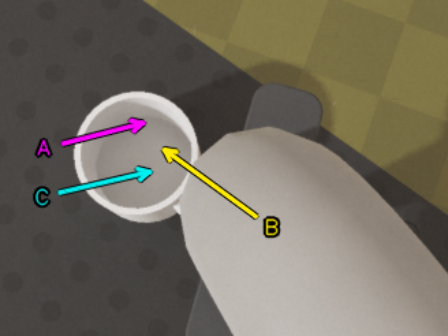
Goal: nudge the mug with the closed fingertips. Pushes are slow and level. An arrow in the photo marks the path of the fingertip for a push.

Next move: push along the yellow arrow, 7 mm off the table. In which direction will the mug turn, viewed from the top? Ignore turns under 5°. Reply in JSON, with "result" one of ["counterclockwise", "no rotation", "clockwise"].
{"result": "counterclockwise"}

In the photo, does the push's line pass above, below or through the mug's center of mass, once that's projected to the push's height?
Above it

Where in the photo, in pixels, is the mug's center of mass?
[149, 168]

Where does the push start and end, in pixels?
From [255, 216] to [164, 149]
